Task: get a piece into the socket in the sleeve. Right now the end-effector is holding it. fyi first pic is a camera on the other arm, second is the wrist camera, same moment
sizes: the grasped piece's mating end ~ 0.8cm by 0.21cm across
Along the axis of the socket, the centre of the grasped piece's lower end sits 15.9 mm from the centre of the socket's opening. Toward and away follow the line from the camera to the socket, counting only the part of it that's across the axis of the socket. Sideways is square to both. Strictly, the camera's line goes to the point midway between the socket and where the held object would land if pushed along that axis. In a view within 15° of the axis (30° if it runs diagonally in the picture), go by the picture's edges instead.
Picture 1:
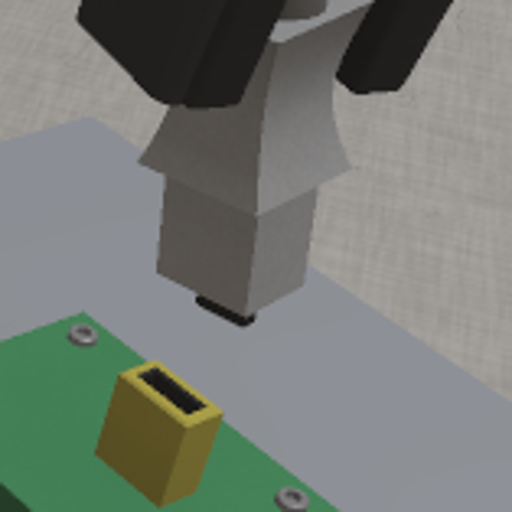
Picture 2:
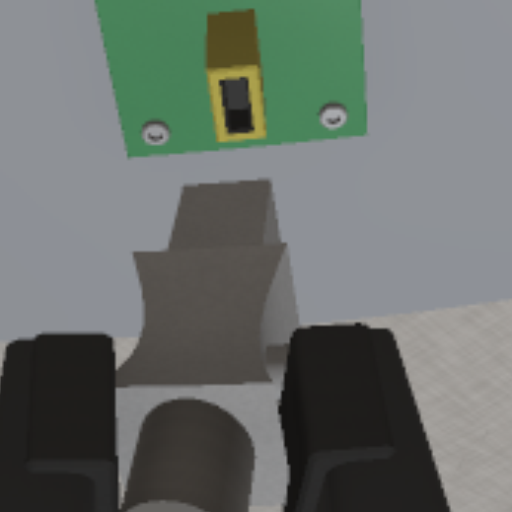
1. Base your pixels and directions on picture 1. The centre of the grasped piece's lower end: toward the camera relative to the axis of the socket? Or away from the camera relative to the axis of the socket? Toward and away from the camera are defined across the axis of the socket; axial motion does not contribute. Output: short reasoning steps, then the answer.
Picture 1: tip at (224, 313), socket at (171, 390)
Picture 2: tip at (239, 205), socket at (236, 106)
Let g be the gap along the axis, d the offset away from picture 1's camera, and s the offset to the right in picture 1
s ≈ 3.4 mm
In picture 1 it looks 11.5 mm out along the axis: 0.82 g + 0.57 d = 11.5
In picture 2 it looks 13.2 mm out along the axis: 0.61 g - 0.5 d + 0.61 s = 13.2
Solving: g = 16.0 mm, d = -2.8 mm
So: Toward
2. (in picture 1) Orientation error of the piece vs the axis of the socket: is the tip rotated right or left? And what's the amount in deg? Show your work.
Tip at (224, 313)
30 mm back along its center line: (251, 102)
If it were straight, that would be at (293, 110)
The difference has a component of 43.2 px left
At about 8.57 px/mm, that's 43.2 / 8.57 = 5.0 mm
Its back end leans asin(5.0 / 30) = 10° that way, so its tip points right
So: 10° right
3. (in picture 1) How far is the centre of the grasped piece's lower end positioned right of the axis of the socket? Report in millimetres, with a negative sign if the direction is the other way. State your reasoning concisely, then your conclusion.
Tip at (224, 313), socket at (171, 390)
Gap along the axis ≈ 15.9 mm
Pushed straight in, it lands at (192, 409)
Its miss has a component of 25.7 px right
Scale that way ≈ 7.57 px/mm
Offset = 25.7 / 7.57 = 3.4 mm
So: 3.4
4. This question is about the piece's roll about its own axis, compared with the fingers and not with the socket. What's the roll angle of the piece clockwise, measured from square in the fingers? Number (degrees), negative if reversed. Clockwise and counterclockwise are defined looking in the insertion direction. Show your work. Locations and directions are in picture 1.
Across its tip, its midline runs from (202, 302) to (248, 325)
Square in the fingers, that would run from (206, 300) to (244, 327)
So it's rolled about 11° counterclockwise
So: -11
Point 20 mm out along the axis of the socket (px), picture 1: (211, 269)
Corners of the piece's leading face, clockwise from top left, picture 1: (196, 305), (207, 299), (253, 322), (243, 328)
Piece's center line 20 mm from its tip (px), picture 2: (222, 302)
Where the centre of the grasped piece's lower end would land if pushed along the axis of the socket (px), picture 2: (237, 130)
